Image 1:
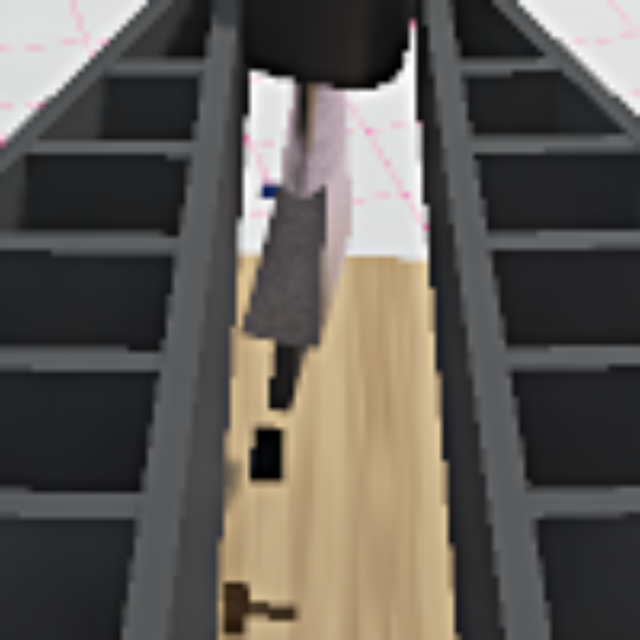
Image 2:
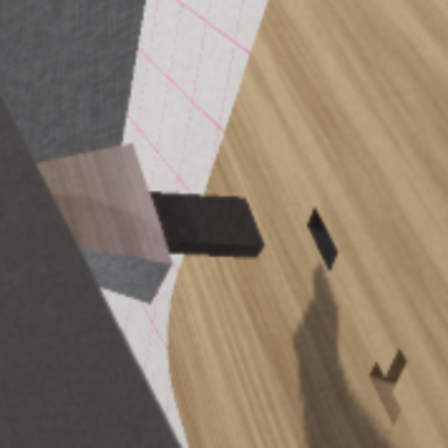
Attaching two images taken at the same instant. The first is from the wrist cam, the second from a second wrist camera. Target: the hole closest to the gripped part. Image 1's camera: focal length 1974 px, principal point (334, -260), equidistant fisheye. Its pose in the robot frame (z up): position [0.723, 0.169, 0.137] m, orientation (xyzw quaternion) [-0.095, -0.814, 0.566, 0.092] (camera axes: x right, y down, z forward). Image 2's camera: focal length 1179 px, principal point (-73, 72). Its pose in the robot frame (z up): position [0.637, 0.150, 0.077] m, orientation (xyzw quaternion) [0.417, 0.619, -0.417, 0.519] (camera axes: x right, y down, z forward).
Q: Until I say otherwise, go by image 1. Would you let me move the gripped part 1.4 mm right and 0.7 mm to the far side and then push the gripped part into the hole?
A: No. That move goes the wrong way. Tilt the gripped part's tail end 3.2 deg left and 5.1 deg to the far side, pivoting on its tip. Roll it 8.9 deg counterclockwise, as seen from its tail end. Move the gripped part 1.4 mm left and 0.7 mm to the far side. Then slide it straight in.
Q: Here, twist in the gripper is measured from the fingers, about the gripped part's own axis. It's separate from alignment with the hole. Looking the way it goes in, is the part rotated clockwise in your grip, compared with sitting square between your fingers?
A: Yes
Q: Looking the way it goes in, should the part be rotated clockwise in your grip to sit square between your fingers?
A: No
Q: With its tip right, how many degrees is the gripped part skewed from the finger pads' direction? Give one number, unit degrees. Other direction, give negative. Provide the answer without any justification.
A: -5.9
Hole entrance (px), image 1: (267, 454)
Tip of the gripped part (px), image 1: (285, 386)
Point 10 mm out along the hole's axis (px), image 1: (270, 370)
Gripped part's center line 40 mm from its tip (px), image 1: (329, 13)
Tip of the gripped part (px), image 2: (252, 227)
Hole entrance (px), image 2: (322, 238)
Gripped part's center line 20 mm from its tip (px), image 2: (79, 217)
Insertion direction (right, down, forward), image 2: [0.99, 0.08, 0.11]
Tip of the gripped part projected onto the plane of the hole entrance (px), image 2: (328, 233)
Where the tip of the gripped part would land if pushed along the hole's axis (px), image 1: (283, 460)
